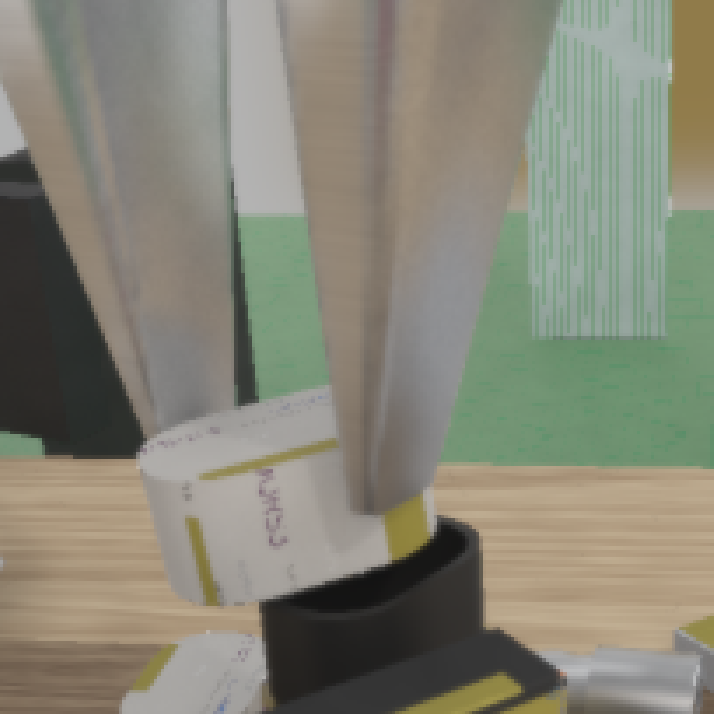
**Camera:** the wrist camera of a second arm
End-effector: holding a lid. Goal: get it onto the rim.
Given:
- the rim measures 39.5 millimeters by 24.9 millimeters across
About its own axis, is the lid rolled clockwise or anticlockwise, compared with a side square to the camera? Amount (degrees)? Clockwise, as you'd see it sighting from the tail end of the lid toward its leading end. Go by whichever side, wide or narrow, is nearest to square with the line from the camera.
Anticlockwise, 11°
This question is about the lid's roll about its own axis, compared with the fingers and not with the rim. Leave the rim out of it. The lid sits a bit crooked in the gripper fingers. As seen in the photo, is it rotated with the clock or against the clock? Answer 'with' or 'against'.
with
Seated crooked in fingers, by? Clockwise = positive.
+31°
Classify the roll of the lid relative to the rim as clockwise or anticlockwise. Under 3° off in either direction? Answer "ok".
Clockwise
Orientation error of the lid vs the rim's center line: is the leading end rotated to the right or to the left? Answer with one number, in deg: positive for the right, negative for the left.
5
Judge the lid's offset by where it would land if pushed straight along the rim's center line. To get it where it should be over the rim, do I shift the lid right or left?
right
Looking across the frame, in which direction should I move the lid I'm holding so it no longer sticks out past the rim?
To the right.
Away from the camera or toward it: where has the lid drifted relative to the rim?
Away from it
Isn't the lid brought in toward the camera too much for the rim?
No
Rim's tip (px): (372, 561)
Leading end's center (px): (303, 548)
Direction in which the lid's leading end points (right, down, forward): [0.14, 0.90, 0.42]
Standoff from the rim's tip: 2.1 mm
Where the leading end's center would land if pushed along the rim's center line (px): (305, 560)
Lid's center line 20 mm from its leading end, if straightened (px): (291, 429)
